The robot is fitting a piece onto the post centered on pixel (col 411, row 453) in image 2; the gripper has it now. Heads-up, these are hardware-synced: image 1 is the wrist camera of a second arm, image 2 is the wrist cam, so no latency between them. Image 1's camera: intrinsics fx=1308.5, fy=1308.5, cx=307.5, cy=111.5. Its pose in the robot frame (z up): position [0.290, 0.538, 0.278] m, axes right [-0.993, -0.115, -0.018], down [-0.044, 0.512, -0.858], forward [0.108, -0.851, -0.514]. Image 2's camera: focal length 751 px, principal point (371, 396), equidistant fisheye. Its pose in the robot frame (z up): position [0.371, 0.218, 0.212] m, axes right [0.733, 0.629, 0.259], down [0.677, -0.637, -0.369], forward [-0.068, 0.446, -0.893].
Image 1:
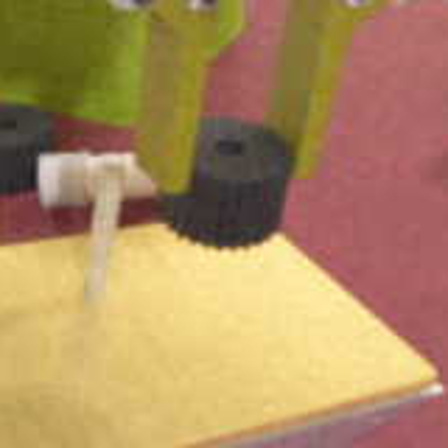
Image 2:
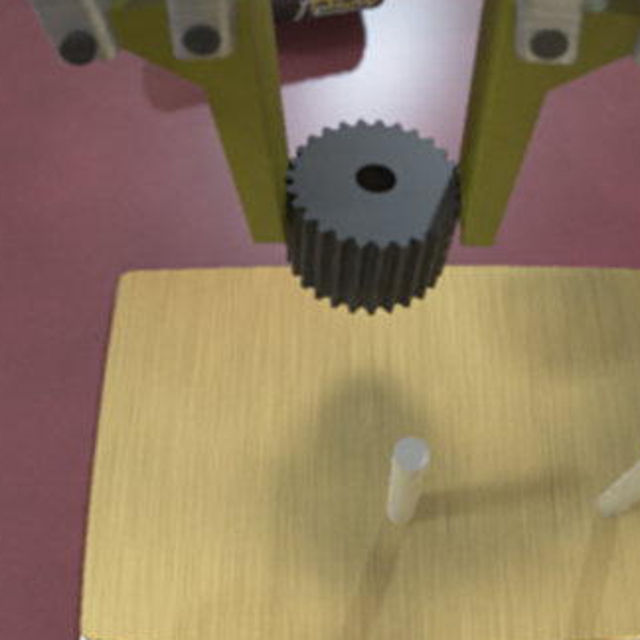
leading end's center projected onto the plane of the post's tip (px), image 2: (365, 258)
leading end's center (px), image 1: (219, 215)
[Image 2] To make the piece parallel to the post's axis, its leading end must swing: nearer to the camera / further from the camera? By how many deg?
further, 5°
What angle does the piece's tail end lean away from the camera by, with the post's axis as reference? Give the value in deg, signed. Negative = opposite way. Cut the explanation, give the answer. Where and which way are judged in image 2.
5
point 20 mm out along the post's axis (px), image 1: (125, 85)
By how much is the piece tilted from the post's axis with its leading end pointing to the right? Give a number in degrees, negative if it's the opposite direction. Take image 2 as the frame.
-5
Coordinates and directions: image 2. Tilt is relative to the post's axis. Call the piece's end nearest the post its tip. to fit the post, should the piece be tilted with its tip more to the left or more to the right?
right
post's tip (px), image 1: (114, 158)
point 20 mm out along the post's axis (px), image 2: (418, 409)
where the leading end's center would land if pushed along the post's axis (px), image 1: (216, 227)
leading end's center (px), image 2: (365, 248)
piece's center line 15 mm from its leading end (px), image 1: (227, 160)
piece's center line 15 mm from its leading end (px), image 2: (373, 192)
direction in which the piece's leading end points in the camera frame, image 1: [-0.17, 0.86, 0.49]
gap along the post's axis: 3.2 mm
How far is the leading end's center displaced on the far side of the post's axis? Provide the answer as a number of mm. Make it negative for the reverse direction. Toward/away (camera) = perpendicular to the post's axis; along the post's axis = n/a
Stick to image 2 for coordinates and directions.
37.3
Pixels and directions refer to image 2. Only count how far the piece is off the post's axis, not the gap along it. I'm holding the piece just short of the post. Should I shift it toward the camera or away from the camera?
I should shift it toward the camera.
